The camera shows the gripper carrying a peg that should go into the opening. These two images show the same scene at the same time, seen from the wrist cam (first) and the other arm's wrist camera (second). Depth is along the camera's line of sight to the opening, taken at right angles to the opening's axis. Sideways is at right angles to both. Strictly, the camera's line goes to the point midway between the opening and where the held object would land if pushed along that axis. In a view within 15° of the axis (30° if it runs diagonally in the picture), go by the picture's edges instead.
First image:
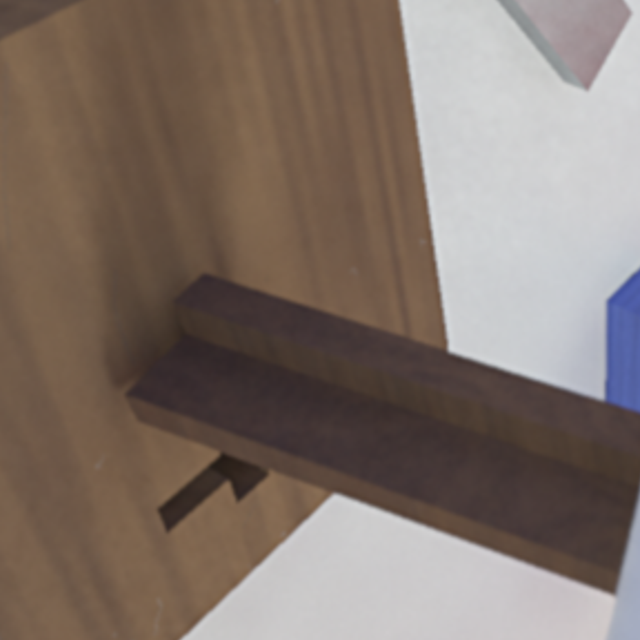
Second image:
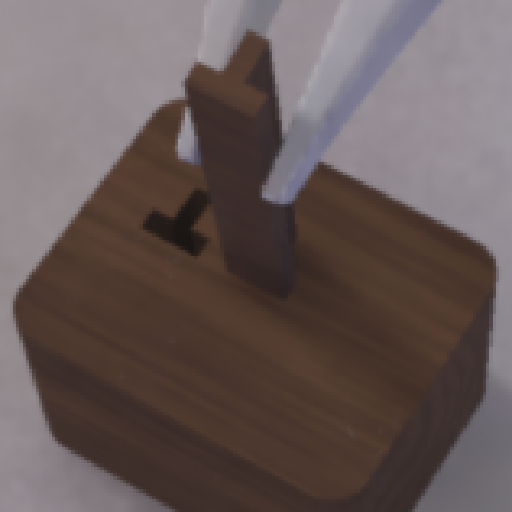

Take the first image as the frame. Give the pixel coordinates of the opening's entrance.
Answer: (212, 478)
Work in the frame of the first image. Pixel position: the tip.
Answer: (178, 361)
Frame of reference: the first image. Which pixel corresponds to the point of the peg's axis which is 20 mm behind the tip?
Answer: (389, 434)
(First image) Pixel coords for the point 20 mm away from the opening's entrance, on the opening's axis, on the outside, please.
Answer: (385, 583)
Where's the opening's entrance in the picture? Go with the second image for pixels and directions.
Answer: (187, 217)
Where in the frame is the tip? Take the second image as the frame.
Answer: (272, 258)
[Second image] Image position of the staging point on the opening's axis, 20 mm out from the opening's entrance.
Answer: (176, 149)
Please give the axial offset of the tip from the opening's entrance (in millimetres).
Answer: 1.1
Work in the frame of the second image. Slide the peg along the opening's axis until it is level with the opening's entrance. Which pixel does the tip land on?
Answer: (272, 262)
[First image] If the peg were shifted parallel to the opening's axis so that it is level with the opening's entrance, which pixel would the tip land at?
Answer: (168, 355)
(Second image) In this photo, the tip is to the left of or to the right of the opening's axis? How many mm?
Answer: 12.4 mm right
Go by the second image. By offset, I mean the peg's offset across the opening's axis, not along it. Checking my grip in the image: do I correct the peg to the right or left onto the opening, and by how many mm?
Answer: Left, 12.4 mm
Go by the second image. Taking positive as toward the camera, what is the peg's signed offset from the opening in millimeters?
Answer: +9.8 mm
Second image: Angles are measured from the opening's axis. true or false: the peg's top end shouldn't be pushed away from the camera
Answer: false
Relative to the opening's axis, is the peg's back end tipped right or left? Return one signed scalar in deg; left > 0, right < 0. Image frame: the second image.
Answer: 2
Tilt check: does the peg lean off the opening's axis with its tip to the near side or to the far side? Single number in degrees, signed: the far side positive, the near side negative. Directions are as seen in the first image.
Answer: 0
